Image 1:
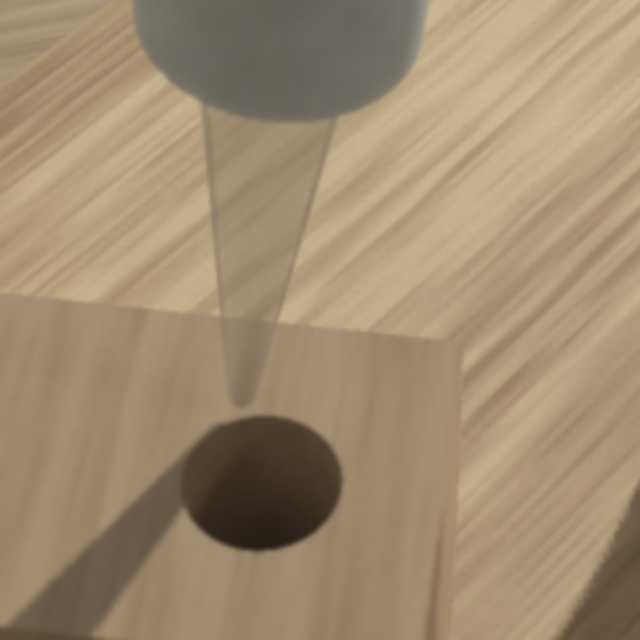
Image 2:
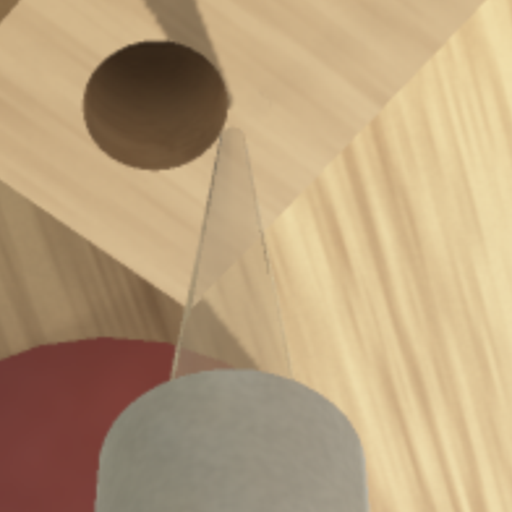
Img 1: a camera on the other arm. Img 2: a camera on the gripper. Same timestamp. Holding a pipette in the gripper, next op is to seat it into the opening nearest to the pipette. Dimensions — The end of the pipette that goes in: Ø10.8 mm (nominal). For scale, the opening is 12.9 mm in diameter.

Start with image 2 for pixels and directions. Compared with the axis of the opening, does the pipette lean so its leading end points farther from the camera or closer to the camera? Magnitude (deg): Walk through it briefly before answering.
If it were straight, the pipette would be seen about 28° from end-on
It's seen about 34° from end-on
Its tail end leans 34 - 28 = 6° farther from the camera, so its leading end points closer to the camera
Answer: Closer, 6°

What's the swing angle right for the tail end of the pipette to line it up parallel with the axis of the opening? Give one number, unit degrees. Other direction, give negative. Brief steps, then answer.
Leading end at (232, 137)
30 mm back along its center line: (232, 362)
If it were straight, that would be at (257, 326)
The difference has a component of 28.1 px left
At about 13.56 px/mm, that's 28.1 / 13.56 = 2.1 mm
Its tail end leans asin(2.1 / 30) = 4° that way, so its leading end points right
Answer: 4

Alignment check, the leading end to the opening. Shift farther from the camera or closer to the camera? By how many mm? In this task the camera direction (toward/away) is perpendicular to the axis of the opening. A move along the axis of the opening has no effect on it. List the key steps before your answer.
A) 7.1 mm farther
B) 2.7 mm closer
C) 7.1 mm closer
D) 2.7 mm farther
Image 2: leading end at (232, 137), opening at (155, 106)
Image 1: leading end at (241, 396), opening at (261, 481)
Let g be the gap along the axis, d the offset away from image 2's camera, and s the offset to the right in image 2
s ≈ 6.5 mm
In image 2 it looks 3.1 mm out along the axis: 0.45 g + 0.89 d - 0.04 s = 3.1
In image 1 it looks -0.9 mm across the axis (right is positive): 0.87 d - 0.5 s = -0.9
Solving: g = 2.1 mm, d = 2.7 mm
Answer: B

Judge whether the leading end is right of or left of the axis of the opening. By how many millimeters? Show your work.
Leading end at (232, 137), opening at (155, 106)
Gap along the axis ≈ 2.1 mm
Pushed straight in, it lands at (231, 126)
Its miss has a component of 73.3 px right
Scale that way ≈ 11.3 px/mm
Offset = 73.3 / 11.3 = 6.5 mm
Answer: Right, 6.5 mm
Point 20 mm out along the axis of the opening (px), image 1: (245, 328)
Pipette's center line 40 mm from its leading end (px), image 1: (277, 32)
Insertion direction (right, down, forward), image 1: [0.02, 0.57, 0.82]
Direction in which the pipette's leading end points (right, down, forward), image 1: [-0.10, 0.57, 0.81]
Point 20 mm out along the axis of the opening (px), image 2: (161, 220)
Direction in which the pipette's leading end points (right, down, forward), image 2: [0.00, -0.50, 0.87]
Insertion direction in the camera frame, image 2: [-0.06, -0.41, 0.91]
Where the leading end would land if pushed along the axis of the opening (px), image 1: (243, 411)
